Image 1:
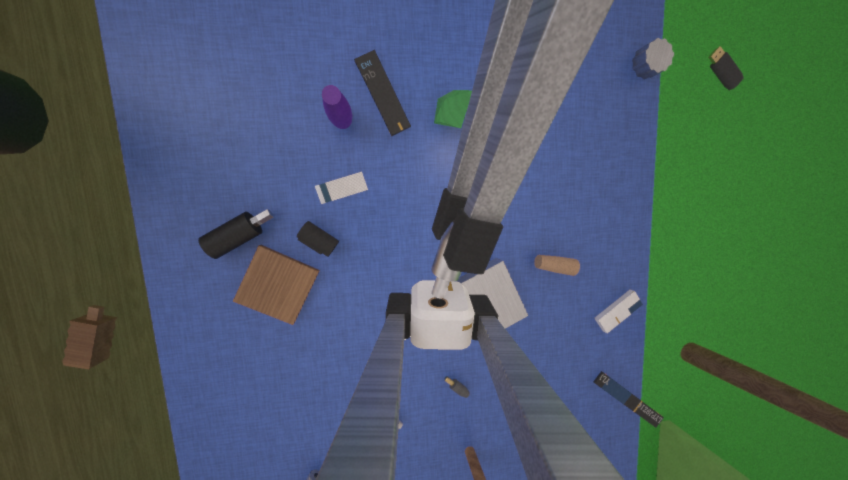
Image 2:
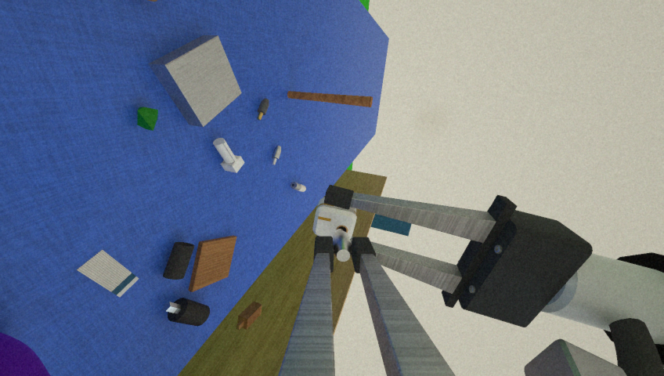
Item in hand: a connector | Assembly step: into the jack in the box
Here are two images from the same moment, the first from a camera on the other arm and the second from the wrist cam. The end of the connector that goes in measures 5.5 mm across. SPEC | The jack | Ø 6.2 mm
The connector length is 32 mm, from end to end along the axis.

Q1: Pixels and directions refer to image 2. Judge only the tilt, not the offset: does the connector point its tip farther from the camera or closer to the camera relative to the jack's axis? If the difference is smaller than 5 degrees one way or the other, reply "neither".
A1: farther

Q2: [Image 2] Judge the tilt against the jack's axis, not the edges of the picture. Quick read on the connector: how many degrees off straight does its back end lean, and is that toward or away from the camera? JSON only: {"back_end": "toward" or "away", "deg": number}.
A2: {"back_end": "toward", "deg": 12.0}

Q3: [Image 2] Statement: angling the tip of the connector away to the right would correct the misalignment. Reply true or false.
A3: true

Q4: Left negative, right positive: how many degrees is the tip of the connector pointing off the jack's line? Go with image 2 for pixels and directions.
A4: -6.1°

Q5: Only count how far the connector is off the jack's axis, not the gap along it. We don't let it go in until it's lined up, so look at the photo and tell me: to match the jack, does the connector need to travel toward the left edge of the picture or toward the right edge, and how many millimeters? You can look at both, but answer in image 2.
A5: Toward the right edge, 1.7 mm

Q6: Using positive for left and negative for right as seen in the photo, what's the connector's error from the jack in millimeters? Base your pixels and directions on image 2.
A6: +1.7 mm

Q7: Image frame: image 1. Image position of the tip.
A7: [437, 295]

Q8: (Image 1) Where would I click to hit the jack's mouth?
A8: [438, 302]

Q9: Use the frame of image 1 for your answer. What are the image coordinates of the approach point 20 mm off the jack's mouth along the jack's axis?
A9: [441, 256]

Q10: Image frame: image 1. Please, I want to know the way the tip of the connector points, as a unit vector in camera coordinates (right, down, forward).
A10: [-0.26, 0.87, 0.42]

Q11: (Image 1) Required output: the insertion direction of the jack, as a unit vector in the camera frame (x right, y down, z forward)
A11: [-0.04, 0.93, 0.37]

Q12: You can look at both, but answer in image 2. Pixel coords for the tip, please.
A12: [339, 231]

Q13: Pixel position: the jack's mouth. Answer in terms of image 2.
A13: [342, 230]

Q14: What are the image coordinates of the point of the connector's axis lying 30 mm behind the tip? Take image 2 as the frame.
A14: [343, 254]

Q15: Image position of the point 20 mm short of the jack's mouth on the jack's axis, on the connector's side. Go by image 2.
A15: [340, 249]

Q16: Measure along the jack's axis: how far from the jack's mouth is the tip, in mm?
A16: 2.2 mm

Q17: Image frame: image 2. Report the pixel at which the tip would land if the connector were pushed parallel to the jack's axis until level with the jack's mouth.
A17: [339, 230]

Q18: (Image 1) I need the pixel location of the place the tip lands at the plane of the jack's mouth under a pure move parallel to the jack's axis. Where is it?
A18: [437, 300]
